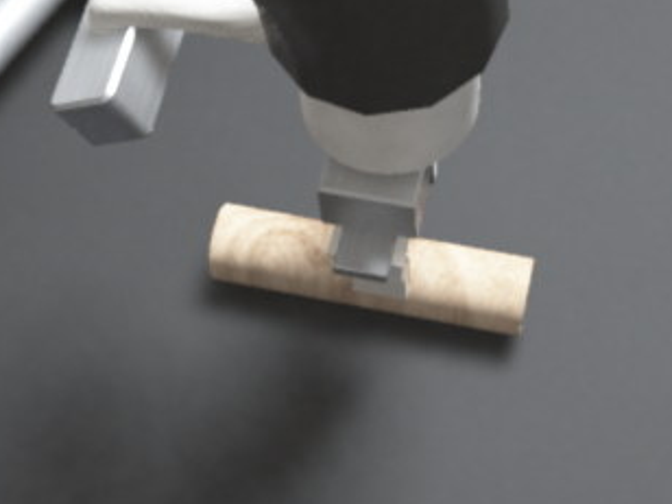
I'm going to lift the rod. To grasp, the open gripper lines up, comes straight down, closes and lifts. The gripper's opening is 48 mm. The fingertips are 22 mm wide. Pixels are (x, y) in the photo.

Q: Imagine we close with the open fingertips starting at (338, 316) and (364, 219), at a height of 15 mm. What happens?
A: It's held firmly, and lifts cleanly.
